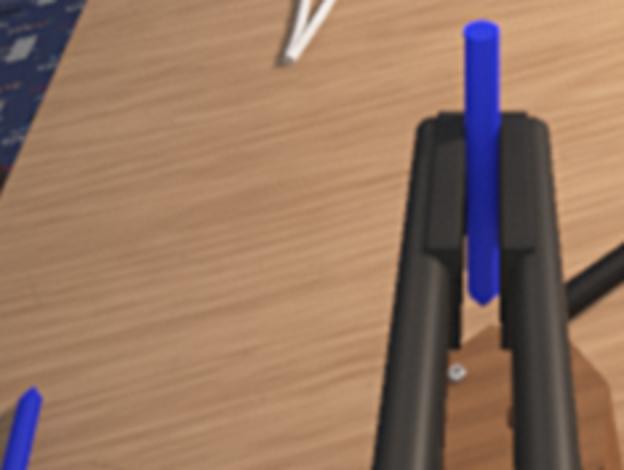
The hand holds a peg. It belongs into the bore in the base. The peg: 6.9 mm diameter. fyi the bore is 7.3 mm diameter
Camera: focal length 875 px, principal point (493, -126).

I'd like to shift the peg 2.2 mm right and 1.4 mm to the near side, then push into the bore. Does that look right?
Not yet. Tilt the peg's upper end 10° left, pivoting on its leading end. Then make that move, and slide it straight in.
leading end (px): (483, 304)
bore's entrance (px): (520, 416)
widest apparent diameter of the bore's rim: 32 px
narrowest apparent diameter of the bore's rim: 29 px
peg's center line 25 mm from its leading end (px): (482, 212)
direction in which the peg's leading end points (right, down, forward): [0.00, 0.93, 0.36]
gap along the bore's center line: 37.2 mm
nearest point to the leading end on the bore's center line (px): (494, 306)
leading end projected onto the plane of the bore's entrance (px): (509, 413)
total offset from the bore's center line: 2.6 mm
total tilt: 10°
